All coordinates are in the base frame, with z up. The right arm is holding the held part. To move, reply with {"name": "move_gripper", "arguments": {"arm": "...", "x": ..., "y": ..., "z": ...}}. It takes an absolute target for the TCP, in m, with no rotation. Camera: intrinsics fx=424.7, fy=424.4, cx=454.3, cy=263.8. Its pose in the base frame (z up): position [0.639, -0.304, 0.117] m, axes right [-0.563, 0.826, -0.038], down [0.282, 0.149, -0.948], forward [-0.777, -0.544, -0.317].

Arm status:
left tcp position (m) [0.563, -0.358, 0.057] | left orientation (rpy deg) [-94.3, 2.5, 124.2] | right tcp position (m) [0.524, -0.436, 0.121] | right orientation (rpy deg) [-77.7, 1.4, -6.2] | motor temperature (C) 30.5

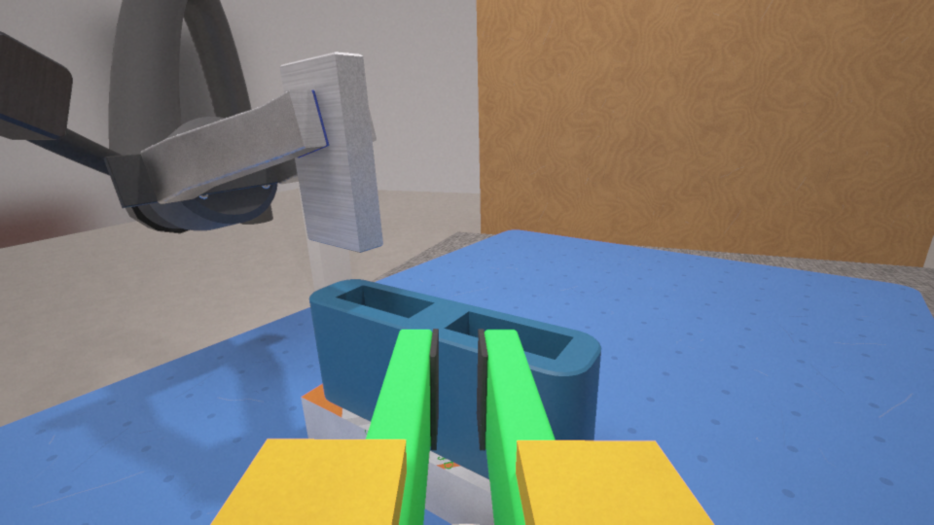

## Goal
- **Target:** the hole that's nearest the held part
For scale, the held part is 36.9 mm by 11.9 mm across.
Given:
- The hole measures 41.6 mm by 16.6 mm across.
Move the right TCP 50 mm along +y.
{"name": "move_gripper", "arguments": {"arm": "right", "x": 0.524, "y": -0.386, "z": 0.121}}
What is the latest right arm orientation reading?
[-77.7, 1.4, -6.2]
